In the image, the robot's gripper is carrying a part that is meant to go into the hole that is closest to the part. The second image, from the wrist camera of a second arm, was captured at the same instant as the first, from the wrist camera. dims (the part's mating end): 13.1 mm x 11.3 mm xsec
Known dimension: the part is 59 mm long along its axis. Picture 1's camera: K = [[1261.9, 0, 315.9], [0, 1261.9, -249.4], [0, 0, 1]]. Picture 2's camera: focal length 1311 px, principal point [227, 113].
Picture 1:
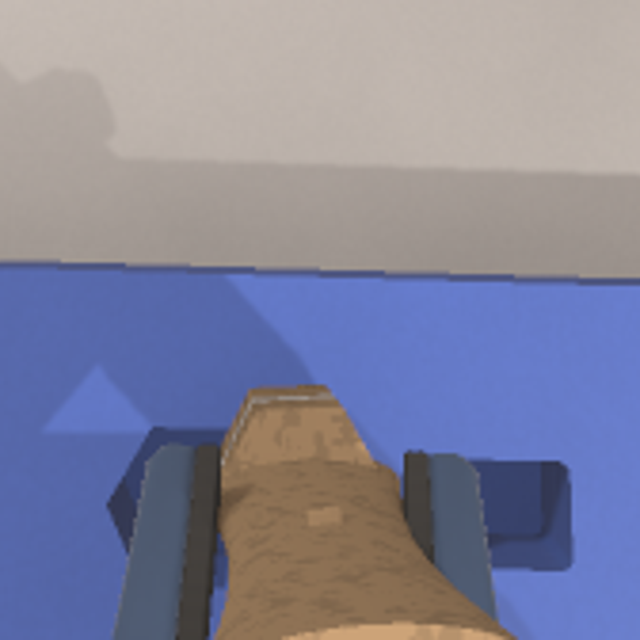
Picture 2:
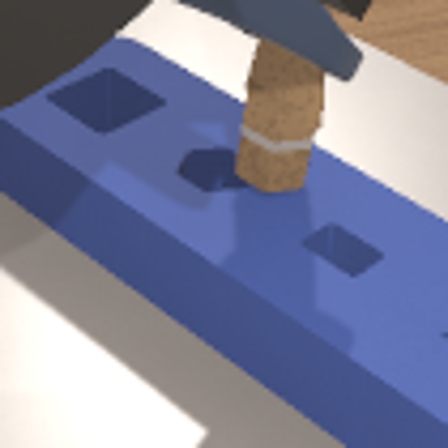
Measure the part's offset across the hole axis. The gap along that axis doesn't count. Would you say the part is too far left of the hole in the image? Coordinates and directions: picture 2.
No
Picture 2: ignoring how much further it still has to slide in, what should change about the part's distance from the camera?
make it farther
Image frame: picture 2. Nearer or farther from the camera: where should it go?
farther
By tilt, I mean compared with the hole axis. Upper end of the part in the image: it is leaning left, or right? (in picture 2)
right
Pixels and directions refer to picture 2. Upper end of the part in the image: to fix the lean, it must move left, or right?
left
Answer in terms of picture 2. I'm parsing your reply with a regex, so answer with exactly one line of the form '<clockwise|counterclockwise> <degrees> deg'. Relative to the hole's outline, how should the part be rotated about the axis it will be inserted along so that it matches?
clockwise 3 deg
